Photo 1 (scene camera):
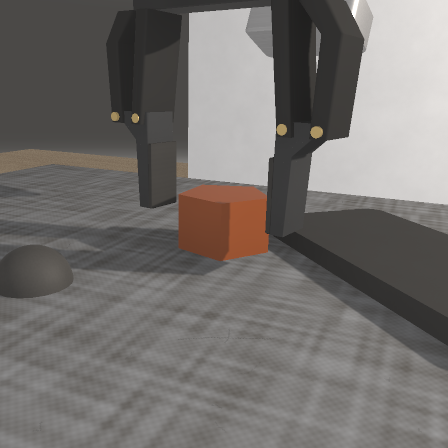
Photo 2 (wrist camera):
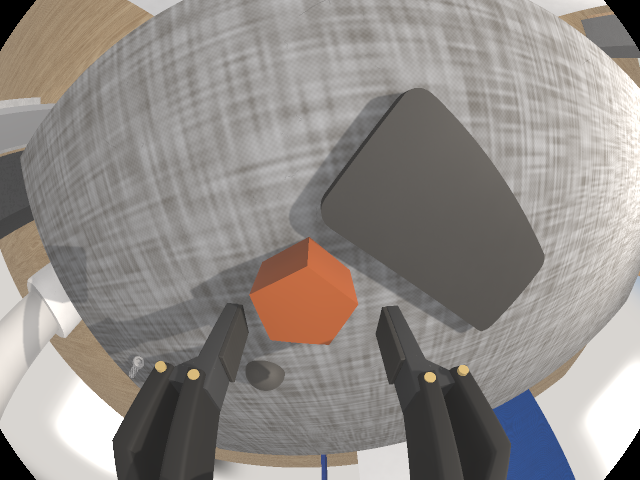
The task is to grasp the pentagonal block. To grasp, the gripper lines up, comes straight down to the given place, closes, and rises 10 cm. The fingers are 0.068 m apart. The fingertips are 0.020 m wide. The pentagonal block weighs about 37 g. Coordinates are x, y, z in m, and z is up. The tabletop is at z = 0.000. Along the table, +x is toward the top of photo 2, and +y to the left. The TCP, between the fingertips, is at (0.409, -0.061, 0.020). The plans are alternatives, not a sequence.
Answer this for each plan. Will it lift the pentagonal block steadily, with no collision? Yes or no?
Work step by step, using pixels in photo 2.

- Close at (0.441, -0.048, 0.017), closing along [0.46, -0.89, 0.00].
Open fingertips: (225, 293) and (352, 232)
Their height above the table: 0.017 m
Way in: clear.
The fingers overlap it by 0.011 m from their tips.
Width at the pads: 0.034 m
Once gripped, the pads press on it about 20° from head-on.
Weight: about 37 g
Center of mass: (303, 294), 0.017 m horizontally from the middle of where it's gripped
The pads can hold that.
Answer: Yes

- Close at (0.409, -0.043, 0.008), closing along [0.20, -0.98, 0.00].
Open fingertips: (225, 313) and (340, 297)
Their height above the table: 0.008 m
Way in: a finger hits the pentagonal block at (345, 322).
Answer: No
